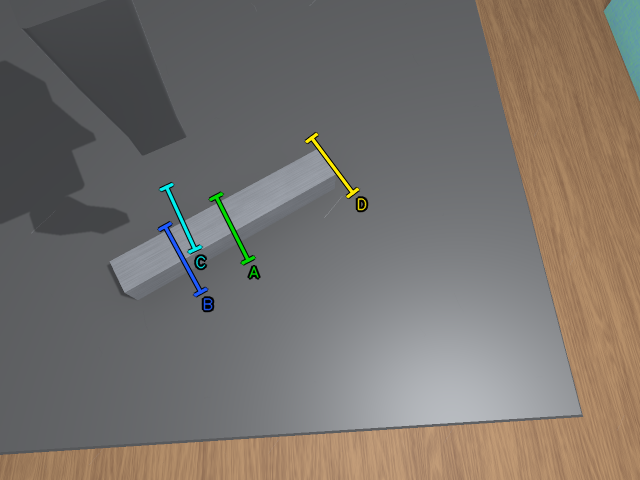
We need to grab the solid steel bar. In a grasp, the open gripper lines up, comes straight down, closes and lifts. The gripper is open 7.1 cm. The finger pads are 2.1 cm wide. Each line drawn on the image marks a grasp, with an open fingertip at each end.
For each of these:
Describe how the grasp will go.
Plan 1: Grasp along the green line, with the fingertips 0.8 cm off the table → It's held firmly, and lifts cleanly.
